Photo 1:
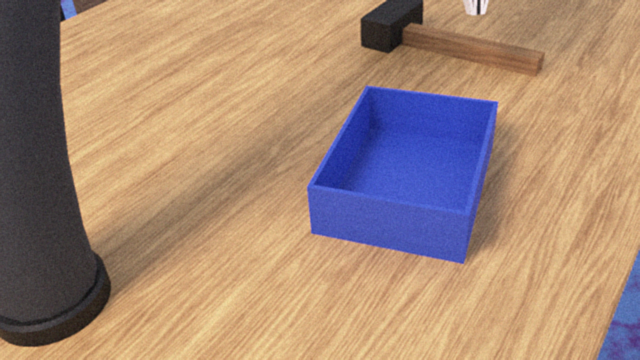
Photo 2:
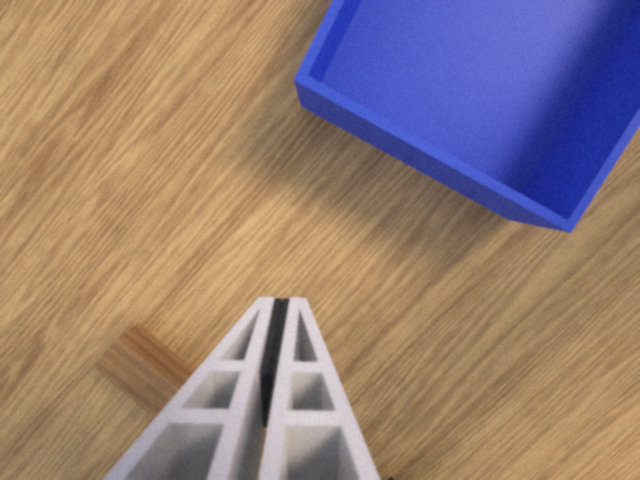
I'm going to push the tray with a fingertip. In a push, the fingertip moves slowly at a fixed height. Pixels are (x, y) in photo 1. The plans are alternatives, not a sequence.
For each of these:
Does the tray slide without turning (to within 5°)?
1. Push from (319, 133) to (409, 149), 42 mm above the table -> Yes
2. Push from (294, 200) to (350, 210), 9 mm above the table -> No
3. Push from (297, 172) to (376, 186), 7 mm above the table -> No
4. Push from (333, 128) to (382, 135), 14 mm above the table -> No
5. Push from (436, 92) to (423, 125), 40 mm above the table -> Yes
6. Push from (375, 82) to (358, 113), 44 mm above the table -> No
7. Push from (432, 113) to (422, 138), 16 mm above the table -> Yes
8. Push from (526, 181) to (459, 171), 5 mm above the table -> No
